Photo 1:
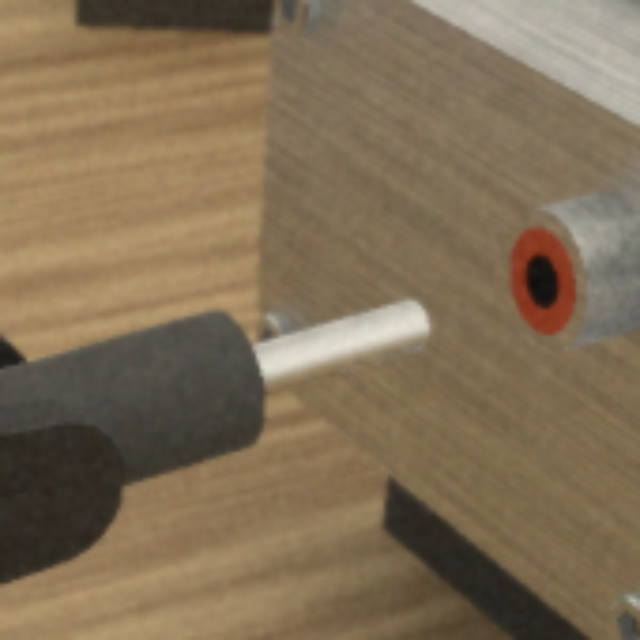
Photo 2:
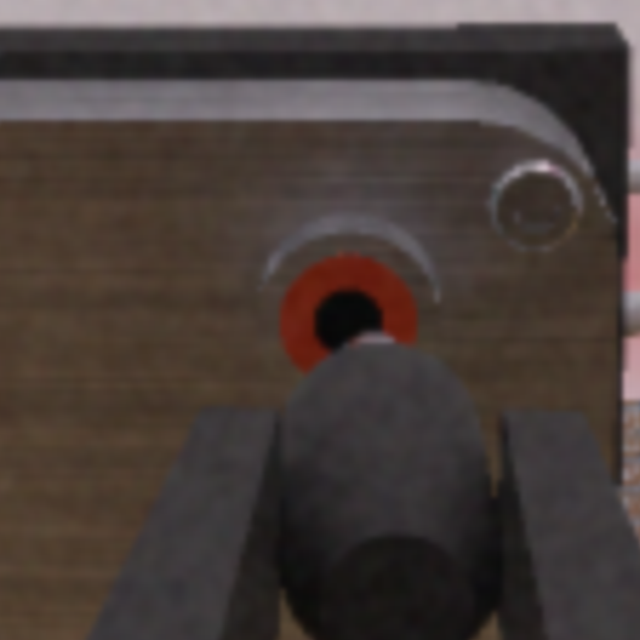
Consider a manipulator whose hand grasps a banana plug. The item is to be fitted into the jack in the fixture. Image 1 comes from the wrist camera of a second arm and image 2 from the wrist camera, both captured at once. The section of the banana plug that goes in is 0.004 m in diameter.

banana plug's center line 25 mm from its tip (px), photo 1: [149, 403]
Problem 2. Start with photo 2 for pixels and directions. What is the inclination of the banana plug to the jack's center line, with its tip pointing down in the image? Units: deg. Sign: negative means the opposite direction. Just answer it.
-1.1
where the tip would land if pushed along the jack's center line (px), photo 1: [554, 288]
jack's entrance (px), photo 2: [348, 322]
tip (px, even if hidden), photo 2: [372, 364]
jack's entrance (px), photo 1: [542, 281]
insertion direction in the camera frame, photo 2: [0.12, -0.23, 0.97]
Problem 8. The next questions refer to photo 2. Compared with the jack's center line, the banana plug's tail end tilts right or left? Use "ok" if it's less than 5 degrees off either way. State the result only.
ok
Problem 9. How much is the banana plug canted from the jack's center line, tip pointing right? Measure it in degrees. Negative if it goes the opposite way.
-1.5
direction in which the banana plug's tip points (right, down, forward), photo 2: [0.09, -0.24, 0.97]
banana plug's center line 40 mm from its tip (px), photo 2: [391, 552]
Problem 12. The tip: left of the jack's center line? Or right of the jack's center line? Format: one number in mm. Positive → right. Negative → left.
1.6
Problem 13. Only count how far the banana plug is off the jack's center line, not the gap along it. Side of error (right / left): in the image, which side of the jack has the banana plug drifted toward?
Right
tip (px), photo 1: [420, 323]
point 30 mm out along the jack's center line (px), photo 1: [226, 362]
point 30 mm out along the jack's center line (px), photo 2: [342, 429]
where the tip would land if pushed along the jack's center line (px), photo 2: [373, 321]
